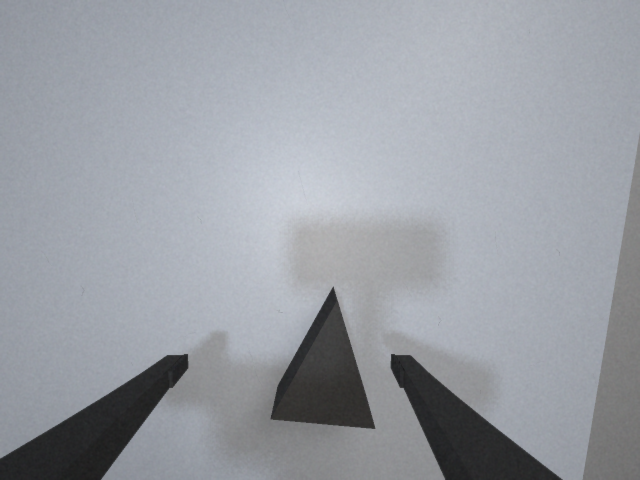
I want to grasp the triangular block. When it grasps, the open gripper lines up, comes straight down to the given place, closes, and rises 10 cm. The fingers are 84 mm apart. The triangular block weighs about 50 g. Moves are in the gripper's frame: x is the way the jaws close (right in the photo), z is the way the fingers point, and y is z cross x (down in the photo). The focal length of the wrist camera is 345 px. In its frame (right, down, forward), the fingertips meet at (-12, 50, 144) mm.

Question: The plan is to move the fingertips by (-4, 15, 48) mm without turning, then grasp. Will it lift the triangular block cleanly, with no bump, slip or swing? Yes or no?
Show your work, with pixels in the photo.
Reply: Open fingertips: (212, 350) and (363, 350)
Their height above the table: 10 mm
Way in: clear.
The fingers overlap it by 23 mm from their tips.
Width at the pads: 28 mm
Once gripped, the pads press on it about 25° from head-on.
Weight: about 50 g
Center of mass: (326, 368), 7 mm horizontally from the middle of where it's gripped
The pads can hold that.
Answer: Yes

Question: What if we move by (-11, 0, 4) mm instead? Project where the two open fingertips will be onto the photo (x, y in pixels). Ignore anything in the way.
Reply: (165, 356) and (361, 356)
